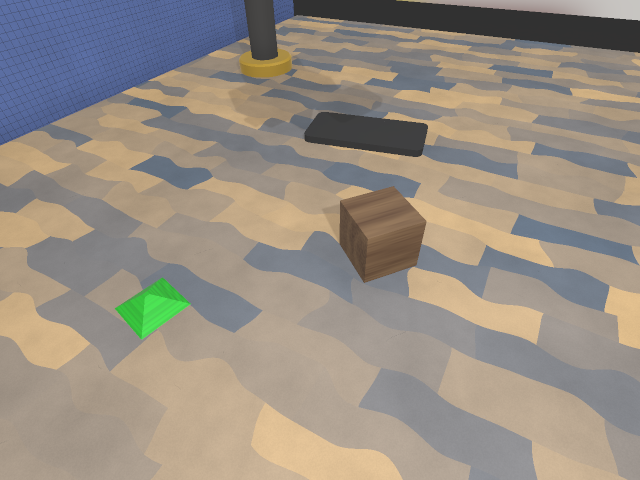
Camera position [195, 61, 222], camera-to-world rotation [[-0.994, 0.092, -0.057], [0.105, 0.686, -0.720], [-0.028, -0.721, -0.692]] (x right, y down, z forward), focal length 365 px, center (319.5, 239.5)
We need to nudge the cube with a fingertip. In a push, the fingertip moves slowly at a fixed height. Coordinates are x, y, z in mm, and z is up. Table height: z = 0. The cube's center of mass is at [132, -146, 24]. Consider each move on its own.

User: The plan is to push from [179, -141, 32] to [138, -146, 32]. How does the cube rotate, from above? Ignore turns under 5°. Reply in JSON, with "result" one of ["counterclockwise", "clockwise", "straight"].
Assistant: {"result": "straight"}

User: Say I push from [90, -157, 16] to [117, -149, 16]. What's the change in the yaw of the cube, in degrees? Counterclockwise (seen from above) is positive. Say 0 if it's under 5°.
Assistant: 0

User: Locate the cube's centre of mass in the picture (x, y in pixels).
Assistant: [379, 233]

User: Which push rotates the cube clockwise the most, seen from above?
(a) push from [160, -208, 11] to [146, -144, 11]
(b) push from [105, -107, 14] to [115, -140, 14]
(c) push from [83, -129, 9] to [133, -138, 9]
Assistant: (c)
